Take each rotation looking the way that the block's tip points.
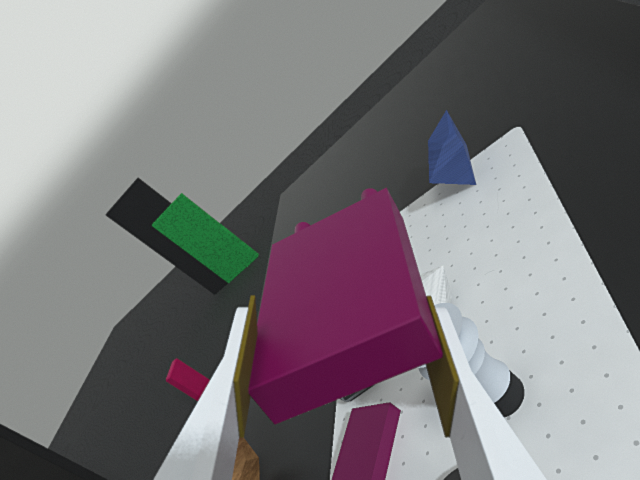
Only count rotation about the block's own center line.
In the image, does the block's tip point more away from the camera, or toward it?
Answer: away

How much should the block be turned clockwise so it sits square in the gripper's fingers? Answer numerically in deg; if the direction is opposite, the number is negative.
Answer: 29

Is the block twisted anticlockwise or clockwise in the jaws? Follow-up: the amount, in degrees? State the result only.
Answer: anticlockwise, 29°
